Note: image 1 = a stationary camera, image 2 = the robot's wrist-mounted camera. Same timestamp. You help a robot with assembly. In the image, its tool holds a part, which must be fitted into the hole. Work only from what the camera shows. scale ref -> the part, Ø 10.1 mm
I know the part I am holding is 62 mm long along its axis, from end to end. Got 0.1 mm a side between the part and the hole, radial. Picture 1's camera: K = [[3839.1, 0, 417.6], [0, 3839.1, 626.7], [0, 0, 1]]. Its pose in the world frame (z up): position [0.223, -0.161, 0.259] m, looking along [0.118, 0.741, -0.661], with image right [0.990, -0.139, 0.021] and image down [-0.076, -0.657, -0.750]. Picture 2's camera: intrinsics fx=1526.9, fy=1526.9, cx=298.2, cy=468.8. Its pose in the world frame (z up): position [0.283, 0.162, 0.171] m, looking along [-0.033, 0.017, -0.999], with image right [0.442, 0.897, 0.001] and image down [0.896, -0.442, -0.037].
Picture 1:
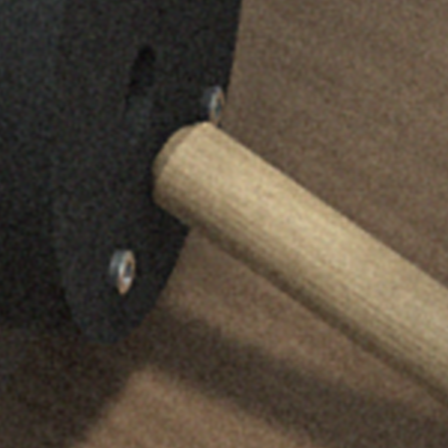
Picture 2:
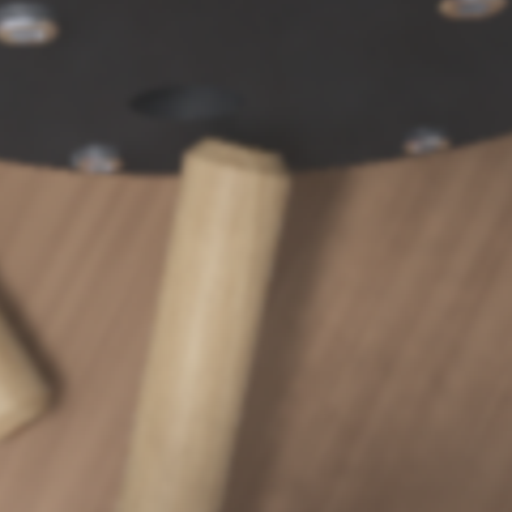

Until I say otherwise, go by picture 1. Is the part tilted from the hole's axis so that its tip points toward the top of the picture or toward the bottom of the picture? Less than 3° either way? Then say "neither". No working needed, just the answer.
up
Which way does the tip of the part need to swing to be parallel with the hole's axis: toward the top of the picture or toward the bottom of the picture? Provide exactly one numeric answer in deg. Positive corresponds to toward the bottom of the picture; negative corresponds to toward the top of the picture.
24
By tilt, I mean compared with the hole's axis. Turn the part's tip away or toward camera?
toward
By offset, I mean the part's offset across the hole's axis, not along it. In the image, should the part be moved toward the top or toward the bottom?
Top
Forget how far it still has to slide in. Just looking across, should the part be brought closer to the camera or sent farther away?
closer
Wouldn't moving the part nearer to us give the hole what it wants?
Yes
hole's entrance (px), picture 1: (140, 93)
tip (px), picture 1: (169, 153)
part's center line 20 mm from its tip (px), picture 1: (322, 260)
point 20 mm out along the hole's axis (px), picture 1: (328, 125)
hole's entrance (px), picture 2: (186, 102)
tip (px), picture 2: (243, 145)
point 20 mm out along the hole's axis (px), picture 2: (200, 332)
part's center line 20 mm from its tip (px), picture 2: (200, 351)
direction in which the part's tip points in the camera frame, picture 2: [0.21, -0.94, -0.28]
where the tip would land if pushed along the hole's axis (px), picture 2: (242, 129)
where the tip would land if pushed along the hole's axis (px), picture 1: (155, 151)
